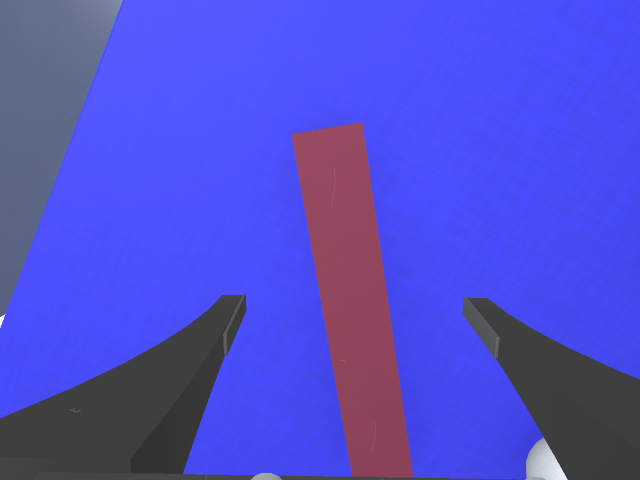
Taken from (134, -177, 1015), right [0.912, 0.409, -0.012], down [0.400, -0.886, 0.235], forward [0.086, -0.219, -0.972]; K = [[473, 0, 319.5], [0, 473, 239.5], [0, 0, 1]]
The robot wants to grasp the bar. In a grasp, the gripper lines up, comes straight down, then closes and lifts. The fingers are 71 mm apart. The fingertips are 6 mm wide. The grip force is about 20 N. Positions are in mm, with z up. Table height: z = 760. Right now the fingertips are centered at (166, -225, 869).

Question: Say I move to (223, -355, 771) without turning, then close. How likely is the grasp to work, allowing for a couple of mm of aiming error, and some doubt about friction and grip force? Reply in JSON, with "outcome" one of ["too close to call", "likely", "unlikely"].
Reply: {"outcome": "unlikely"}

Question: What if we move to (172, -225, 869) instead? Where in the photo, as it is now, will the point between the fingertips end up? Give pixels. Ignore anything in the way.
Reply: (372, 311)

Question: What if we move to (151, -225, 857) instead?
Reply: (313, 275)

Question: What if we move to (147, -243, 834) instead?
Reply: (287, 291)

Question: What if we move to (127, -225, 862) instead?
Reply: (247, 251)
